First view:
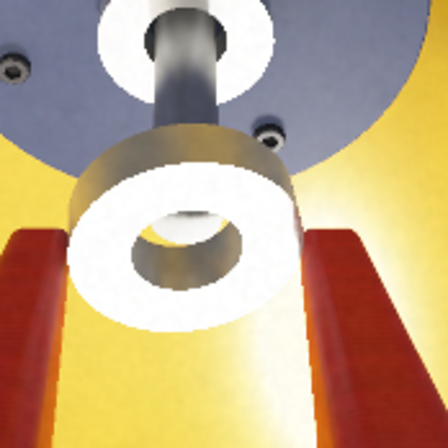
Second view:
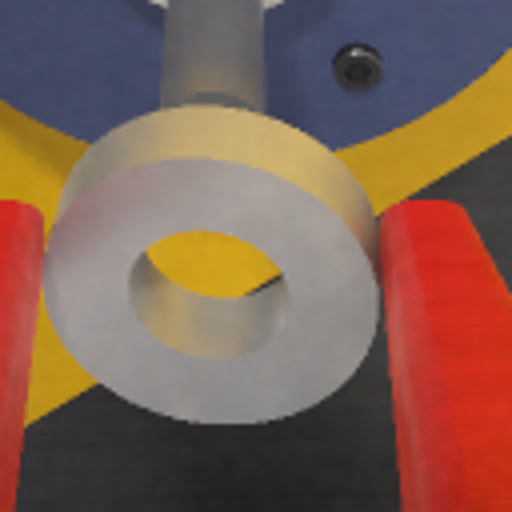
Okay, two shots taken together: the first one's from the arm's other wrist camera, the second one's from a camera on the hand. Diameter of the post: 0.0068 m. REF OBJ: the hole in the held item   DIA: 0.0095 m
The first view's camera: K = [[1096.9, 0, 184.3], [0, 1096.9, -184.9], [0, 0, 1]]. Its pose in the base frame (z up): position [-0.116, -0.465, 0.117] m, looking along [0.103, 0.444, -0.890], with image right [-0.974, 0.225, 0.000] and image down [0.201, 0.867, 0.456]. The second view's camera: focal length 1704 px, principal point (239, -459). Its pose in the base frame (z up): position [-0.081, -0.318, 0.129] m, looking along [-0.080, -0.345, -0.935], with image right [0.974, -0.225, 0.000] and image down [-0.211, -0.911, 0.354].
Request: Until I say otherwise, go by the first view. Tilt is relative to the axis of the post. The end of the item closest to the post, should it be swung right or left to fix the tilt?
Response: It should be swung right.

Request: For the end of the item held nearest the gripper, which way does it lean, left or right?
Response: right

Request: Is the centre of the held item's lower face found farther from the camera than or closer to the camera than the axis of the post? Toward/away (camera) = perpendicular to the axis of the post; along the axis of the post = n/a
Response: closer

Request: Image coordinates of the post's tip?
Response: (185, 217)

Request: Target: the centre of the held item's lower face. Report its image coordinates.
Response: (181, 207)

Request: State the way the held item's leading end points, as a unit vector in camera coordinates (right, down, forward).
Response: [-0.11, -0.46, 0.88]

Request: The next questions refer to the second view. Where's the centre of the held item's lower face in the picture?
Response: (218, 236)

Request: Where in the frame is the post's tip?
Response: (211, 136)

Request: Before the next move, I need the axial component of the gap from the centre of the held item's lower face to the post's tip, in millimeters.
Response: 3 mm

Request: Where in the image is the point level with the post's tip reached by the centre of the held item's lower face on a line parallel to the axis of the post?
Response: (218, 198)

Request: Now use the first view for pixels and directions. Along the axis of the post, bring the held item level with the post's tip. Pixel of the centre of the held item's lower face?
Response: (181, 179)

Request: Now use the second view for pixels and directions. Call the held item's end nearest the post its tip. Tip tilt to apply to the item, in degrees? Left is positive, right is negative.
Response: +6°

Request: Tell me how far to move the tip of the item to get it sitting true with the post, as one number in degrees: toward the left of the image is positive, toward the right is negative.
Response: 6°
